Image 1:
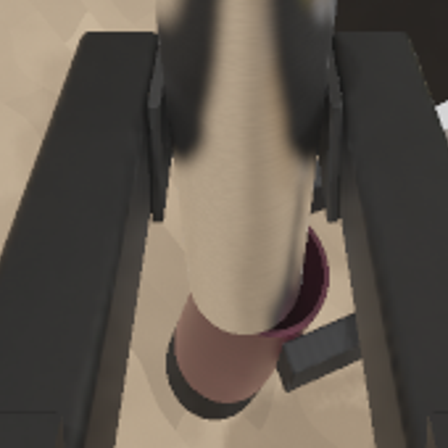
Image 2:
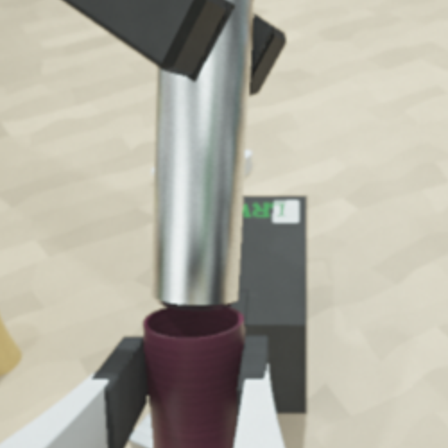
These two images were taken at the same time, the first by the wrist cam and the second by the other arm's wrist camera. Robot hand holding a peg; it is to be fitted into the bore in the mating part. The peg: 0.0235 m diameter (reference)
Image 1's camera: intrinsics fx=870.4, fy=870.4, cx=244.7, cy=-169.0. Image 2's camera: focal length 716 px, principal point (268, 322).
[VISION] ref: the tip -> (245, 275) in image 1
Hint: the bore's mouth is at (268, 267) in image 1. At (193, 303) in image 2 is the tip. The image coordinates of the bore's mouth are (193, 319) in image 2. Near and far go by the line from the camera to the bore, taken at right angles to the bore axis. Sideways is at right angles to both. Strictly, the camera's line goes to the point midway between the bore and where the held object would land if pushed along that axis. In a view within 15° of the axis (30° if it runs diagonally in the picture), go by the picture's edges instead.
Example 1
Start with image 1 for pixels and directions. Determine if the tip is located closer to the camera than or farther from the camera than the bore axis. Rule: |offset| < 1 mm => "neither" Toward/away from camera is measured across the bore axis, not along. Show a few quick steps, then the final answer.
Image 1: tip at (245, 275), bore at (268, 267)
Image 2: tip at (193, 303), bore at (193, 319)
Let g be the gap along the axis, d the offset away from image 1's camera, and s the offset to the right in image 1
s ≈ -3.5 mm
In image 1 it looks -3.9 mm out along the axis: 0.38 g + 0.93 d + 0.02 s = -3.9
In image 2 it looks 4.5 mm out along the axis: 0.93 g - 0.31 d - 0.19 s = 4.5
Solving: g = 2.4 mm, d = -5.1 mm
So: Closer
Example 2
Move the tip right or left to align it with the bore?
Right
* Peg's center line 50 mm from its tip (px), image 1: (245, 168)
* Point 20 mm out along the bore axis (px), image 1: (289, 232)
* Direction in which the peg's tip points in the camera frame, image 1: [0.00, 0.72, 0.70]
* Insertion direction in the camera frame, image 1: [-0.18, 0.70, 0.69]
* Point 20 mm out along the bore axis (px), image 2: (189, 246)
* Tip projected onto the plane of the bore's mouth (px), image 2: (194, 311)
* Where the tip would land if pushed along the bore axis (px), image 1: (243, 279)
